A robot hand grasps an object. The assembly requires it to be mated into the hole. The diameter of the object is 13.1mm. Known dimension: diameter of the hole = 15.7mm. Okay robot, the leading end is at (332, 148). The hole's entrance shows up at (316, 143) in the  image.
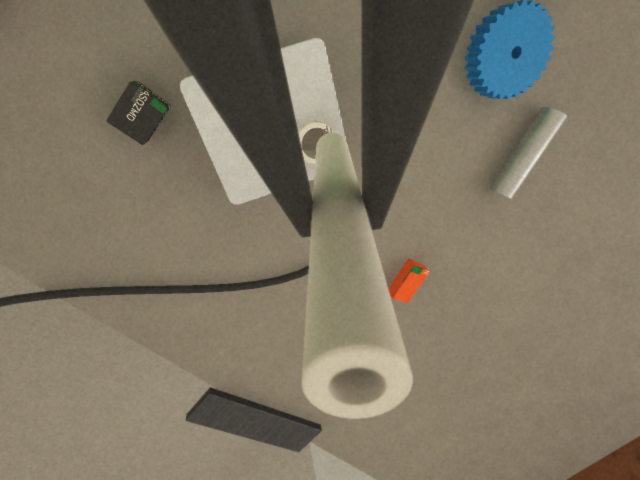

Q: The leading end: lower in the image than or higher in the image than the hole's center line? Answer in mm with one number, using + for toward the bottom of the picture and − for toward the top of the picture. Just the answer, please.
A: -4.7

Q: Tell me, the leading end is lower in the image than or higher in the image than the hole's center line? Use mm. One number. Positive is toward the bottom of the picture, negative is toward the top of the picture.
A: -4.7

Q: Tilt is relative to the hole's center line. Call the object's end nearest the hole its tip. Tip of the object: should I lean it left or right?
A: Left.

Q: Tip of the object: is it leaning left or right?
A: Right.

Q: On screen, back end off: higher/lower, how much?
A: Lower, 2°
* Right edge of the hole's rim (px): (331, 143)
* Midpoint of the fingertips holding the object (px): (339, 216)
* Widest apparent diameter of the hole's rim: 32 px
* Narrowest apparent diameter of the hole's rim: 30 px
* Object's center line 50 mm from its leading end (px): (336, 194)
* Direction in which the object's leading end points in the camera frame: [0.01, -0.49, 0.87]
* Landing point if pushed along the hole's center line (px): (314, 134)
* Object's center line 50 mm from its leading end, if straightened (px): (375, 186)
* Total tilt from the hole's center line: 13°
